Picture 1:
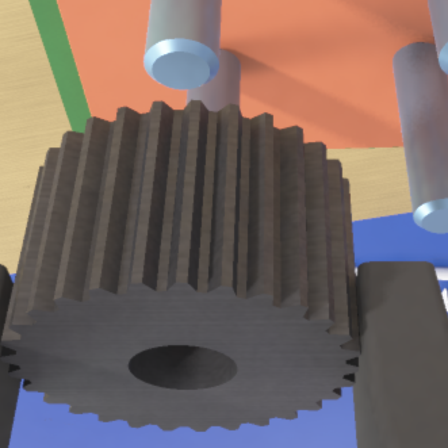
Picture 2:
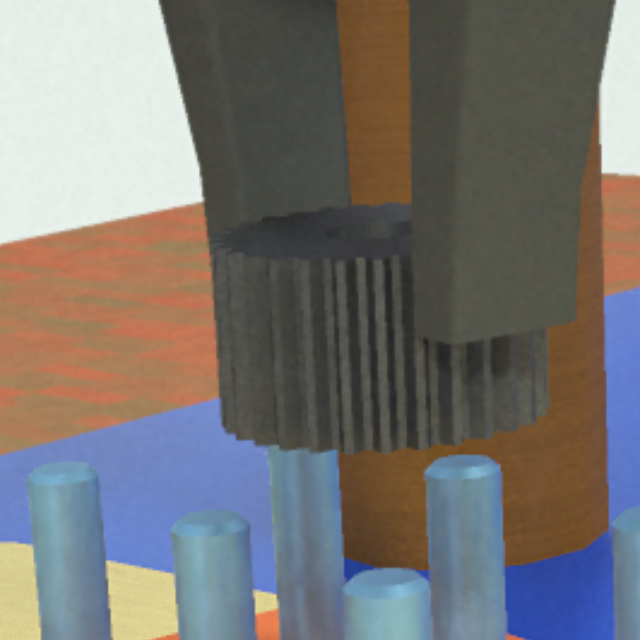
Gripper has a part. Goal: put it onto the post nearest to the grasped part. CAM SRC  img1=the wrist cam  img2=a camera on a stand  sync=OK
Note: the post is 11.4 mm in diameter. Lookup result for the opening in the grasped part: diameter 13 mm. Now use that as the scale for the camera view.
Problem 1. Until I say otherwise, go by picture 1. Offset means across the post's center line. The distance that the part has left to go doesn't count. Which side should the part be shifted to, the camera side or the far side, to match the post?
The camera side, 2.5 mm.

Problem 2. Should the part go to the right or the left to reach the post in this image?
The left

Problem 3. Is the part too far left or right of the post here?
right

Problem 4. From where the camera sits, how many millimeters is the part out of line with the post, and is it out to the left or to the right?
3.3 mm, to the right
